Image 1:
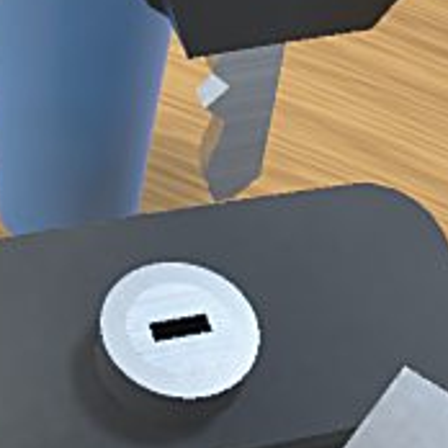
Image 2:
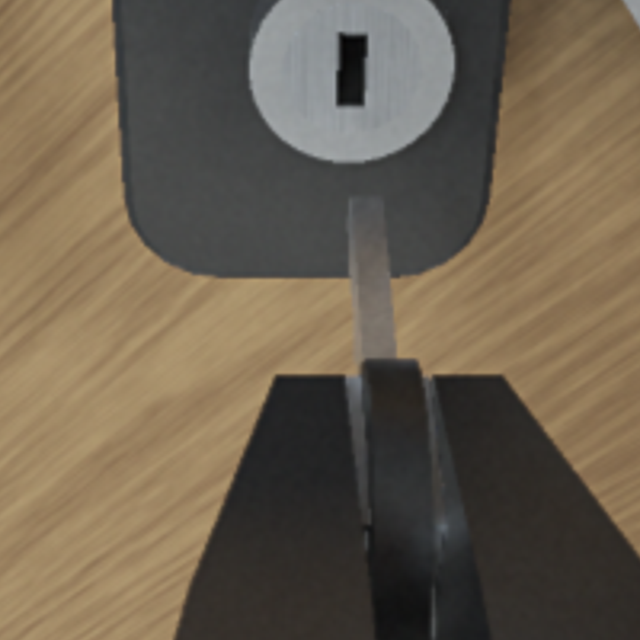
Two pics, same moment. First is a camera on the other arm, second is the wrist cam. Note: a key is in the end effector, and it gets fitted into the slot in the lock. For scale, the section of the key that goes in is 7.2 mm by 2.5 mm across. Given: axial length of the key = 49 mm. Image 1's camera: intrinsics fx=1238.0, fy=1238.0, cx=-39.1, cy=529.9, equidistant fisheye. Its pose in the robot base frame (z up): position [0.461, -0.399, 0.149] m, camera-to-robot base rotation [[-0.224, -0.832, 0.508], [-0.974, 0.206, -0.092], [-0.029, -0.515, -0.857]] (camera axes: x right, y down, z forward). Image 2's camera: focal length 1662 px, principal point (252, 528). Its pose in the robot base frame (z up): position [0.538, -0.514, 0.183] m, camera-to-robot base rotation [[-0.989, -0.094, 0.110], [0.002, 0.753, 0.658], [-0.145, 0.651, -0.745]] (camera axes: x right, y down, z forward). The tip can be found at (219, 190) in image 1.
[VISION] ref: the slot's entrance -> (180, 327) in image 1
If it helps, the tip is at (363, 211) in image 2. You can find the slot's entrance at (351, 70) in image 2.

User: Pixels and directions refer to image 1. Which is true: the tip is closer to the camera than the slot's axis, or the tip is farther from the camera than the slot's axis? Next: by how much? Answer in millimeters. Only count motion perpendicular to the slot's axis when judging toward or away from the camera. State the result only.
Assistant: 0.0 mm
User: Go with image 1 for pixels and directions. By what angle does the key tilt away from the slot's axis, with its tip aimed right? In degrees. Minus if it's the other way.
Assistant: 3.9
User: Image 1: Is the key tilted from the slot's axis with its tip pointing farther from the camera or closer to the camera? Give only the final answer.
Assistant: farther
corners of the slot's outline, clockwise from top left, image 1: (147, 323), (205, 312), (213, 332), (154, 342)
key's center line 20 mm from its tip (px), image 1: (240, 57)
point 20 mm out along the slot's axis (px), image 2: (360, 175)
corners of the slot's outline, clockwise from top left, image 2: (338, 32), (368, 32), (364, 106), (335, 106)
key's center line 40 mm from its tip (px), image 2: (390, 567)
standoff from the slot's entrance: 26.2 mm
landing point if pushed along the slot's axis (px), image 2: (351, 69)
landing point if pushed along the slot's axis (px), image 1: (181, 327)
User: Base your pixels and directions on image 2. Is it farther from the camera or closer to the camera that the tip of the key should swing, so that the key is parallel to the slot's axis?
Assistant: farther
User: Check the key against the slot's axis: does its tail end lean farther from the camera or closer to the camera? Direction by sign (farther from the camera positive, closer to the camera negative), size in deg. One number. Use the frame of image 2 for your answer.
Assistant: 4.8
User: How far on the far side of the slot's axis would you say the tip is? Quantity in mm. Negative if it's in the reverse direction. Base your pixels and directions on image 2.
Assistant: -0.1
